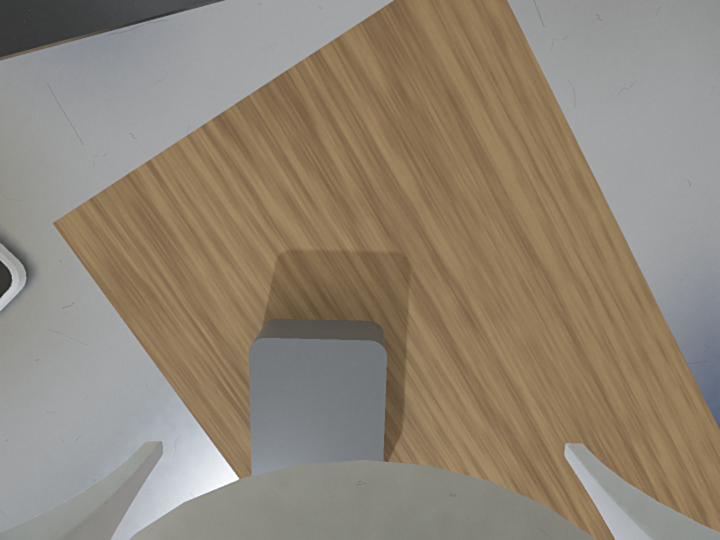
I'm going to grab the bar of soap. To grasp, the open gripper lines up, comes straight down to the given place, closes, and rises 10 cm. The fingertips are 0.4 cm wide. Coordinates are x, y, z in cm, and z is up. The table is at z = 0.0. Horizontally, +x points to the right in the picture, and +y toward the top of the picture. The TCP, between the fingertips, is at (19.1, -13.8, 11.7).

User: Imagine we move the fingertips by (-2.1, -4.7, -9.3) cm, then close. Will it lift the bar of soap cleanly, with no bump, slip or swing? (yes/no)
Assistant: yes

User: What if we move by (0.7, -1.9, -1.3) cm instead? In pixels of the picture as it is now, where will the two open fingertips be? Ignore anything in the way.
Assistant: (211, 482) and (565, 484)

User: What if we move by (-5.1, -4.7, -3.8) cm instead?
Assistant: (72, 508) and (361, 509)

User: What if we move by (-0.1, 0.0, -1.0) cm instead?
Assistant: (173, 425) and (544, 427)

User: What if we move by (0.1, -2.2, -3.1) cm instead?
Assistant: (210, 456) and (523, 457)

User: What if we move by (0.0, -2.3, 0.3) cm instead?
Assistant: (165, 536) and (562, 538)

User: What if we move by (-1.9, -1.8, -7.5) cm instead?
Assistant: (193, 384) and (439, 385)

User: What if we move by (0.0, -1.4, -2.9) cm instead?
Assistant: (203, 435) and (523, 436)
